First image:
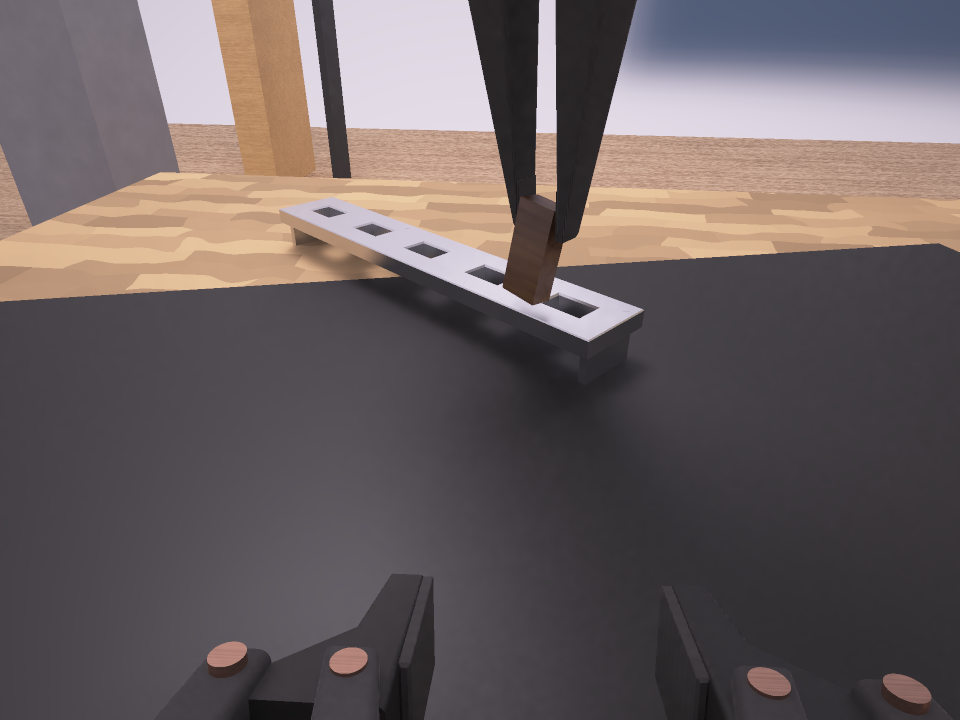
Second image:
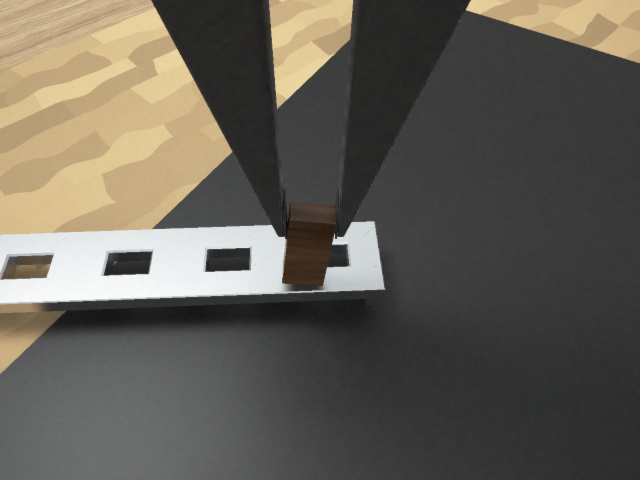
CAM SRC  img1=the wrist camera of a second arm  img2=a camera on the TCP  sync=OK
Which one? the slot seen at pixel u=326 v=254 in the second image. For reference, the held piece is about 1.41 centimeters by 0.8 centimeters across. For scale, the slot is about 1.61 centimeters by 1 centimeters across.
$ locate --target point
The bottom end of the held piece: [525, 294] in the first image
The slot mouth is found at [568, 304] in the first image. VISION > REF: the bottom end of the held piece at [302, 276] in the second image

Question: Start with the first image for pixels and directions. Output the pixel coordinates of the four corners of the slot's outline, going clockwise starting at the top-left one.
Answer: [540, 301], [559, 293], [597, 307], [578, 317]
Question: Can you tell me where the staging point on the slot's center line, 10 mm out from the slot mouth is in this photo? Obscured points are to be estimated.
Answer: [571, 277]
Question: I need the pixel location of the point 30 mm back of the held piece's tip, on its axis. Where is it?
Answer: [544, 206]
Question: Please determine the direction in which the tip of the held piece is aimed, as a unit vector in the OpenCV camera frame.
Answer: [-0.16, 0.84, 0.52]
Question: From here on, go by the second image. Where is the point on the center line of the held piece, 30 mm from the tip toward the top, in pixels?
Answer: [312, 215]
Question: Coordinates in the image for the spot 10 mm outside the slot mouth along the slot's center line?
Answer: [327, 238]
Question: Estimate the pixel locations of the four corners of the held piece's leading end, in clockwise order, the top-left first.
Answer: [282, 265], [322, 268], [322, 286], [281, 283]
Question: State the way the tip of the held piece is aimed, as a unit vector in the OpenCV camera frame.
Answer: [-0.12, 0.65, 0.75]
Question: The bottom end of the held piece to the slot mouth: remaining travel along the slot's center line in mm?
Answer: 4.5 mm
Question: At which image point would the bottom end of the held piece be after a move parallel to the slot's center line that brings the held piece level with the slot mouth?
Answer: [302, 282]
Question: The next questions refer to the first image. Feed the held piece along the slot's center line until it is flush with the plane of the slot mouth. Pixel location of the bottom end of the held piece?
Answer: [524, 306]
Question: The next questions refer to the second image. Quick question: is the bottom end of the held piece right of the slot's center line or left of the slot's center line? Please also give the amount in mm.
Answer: Left, 8.7 mm
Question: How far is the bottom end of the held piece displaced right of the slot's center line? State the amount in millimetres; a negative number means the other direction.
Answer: -8.7
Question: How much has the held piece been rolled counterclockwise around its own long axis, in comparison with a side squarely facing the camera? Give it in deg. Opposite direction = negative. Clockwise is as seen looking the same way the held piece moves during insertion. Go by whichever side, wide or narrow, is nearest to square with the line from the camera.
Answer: 7.1
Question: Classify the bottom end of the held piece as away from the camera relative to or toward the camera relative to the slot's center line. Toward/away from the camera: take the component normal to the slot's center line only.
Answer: Toward
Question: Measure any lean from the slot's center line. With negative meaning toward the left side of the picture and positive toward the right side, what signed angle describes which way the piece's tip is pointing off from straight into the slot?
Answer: -6.6°
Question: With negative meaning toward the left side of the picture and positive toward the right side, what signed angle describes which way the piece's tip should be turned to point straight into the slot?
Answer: +6.6°
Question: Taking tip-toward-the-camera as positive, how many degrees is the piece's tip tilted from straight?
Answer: 6.3 degrees
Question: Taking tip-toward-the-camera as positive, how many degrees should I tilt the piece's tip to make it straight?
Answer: -6.3 degrees
